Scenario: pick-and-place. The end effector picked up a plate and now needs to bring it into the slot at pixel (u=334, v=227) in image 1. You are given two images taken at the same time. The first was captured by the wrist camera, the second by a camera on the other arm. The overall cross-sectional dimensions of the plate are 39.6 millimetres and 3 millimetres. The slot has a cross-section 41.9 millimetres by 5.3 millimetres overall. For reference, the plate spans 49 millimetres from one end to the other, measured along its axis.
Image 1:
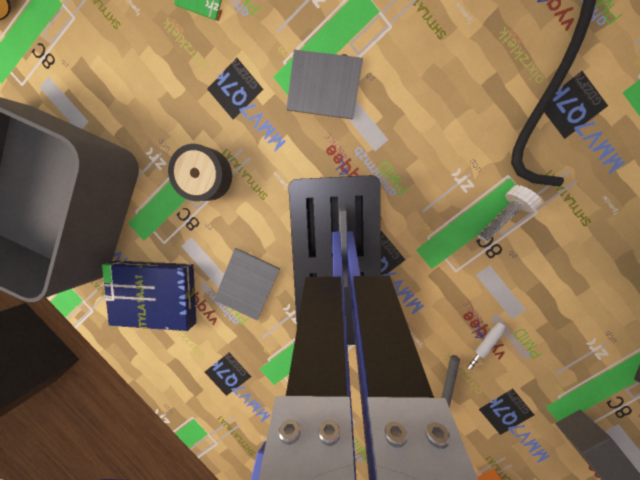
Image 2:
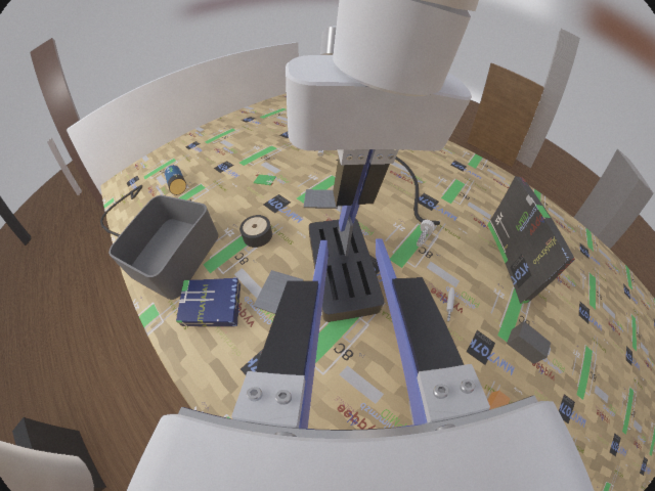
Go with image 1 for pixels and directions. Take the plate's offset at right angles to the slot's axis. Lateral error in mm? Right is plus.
4.7 mm

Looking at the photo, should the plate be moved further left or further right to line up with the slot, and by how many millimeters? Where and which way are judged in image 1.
Further left, 4.7 mm

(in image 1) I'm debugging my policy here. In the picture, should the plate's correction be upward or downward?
Upward

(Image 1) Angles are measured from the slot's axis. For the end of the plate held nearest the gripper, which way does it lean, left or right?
right

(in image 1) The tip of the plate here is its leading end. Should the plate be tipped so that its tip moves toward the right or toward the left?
Its tip should move toward the right.

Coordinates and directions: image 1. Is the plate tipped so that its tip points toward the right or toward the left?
Its tip points toward the left.
